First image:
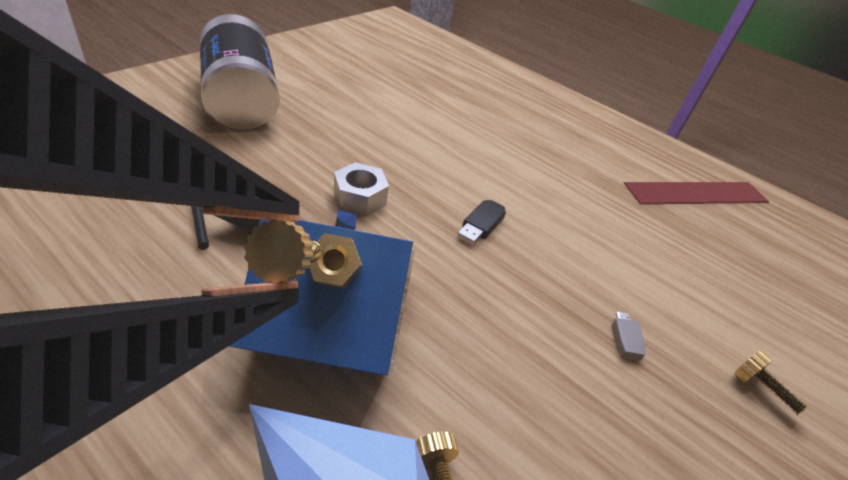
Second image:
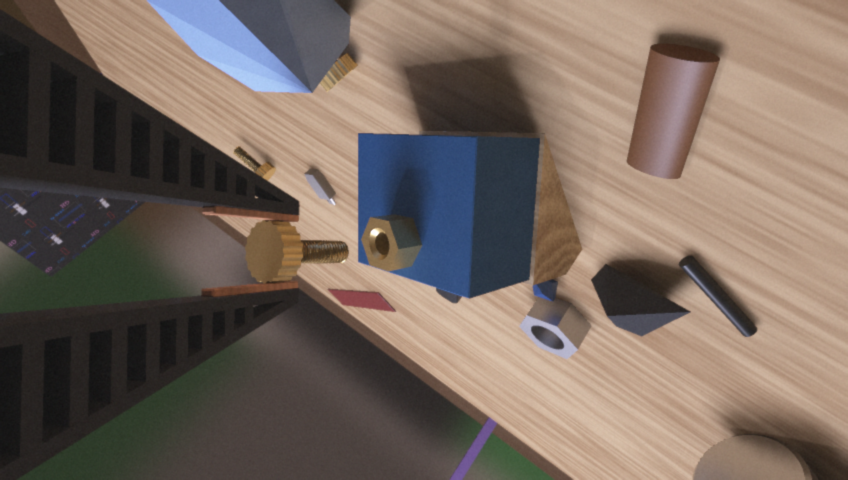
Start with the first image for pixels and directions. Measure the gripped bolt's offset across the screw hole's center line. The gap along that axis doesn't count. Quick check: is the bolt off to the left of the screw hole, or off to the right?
It's off to the left.

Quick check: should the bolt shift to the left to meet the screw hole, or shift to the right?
It should shift to the right.

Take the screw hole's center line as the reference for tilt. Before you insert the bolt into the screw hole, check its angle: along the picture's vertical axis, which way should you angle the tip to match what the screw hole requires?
Down

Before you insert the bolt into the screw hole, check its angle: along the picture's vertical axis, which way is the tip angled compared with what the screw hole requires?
Up

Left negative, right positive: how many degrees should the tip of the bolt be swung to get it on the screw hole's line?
-10.0°

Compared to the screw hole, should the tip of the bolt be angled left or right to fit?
Left.

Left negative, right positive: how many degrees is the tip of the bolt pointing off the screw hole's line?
10.0°
